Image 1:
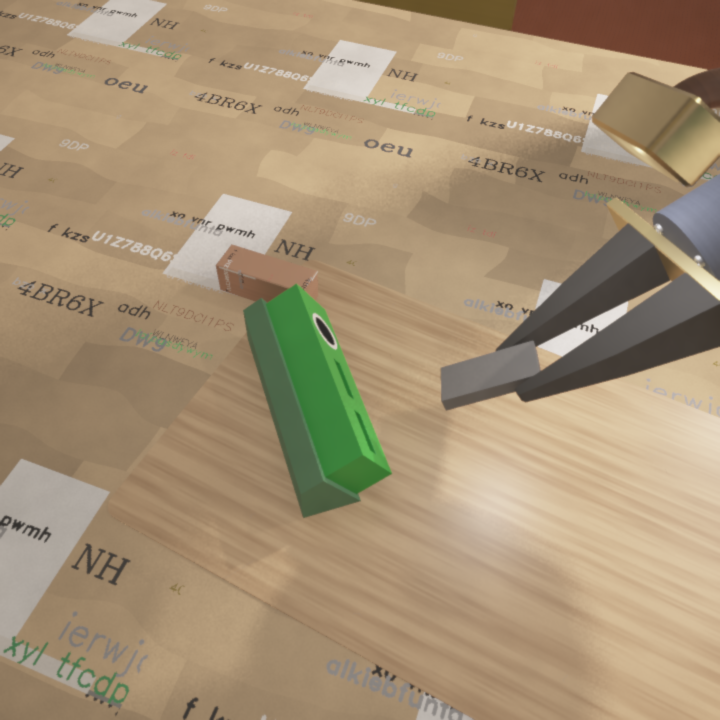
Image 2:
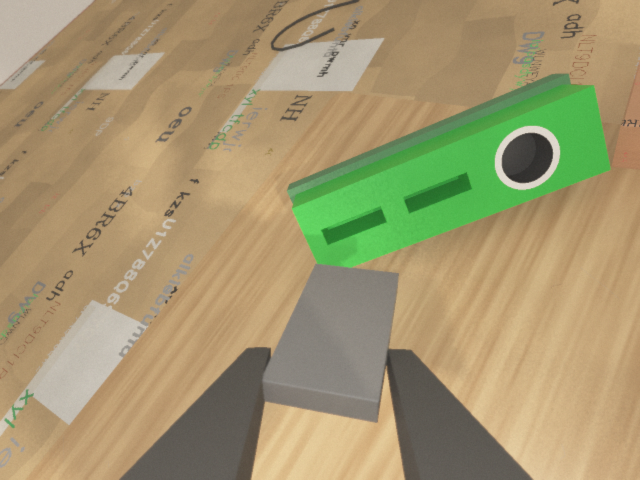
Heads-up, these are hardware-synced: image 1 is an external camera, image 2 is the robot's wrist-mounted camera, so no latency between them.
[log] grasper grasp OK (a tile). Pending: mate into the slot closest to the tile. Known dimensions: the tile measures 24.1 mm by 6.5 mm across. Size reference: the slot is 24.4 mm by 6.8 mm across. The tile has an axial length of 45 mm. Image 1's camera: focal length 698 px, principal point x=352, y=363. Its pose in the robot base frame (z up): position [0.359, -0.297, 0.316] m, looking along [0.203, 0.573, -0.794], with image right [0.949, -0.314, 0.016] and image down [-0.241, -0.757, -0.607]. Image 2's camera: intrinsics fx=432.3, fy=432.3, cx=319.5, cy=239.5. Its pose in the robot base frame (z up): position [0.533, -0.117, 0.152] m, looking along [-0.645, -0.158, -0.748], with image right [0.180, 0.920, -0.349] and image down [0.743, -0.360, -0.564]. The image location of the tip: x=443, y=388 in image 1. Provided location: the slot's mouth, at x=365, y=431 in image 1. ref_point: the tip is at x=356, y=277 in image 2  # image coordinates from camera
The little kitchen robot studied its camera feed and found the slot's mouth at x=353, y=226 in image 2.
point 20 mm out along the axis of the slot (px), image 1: x=399, y=411
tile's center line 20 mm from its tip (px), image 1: x=484, y=377
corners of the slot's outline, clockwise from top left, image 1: x=353, y=409, x=360, y=413, x=376, y=454, x=370, y=450
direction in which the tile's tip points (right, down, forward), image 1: [-0.90, 0.28, 0.33]
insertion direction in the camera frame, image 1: [-0.82, 0.52, 0.23]
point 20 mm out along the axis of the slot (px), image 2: x=356, y=245
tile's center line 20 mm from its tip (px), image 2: x=342, y=321
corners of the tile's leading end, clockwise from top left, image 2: x=315, y=263, x=399, y=272, x=397, y=291, x=316, y=281
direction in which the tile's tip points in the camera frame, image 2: [0.24, -0.48, 0.84]
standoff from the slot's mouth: 43.6 mm
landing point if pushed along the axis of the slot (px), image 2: x=349, y=228
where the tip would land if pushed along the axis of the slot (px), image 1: x=366, y=434
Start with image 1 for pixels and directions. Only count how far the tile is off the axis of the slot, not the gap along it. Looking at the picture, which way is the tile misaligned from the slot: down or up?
Down
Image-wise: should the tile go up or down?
Up
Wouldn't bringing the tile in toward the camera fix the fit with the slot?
No
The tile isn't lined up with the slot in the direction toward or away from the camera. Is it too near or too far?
Too near
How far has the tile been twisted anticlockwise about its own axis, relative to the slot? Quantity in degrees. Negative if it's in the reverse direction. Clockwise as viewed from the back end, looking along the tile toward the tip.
-23
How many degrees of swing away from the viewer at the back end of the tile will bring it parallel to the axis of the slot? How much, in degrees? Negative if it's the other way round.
5
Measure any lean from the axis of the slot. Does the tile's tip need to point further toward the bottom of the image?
Yes
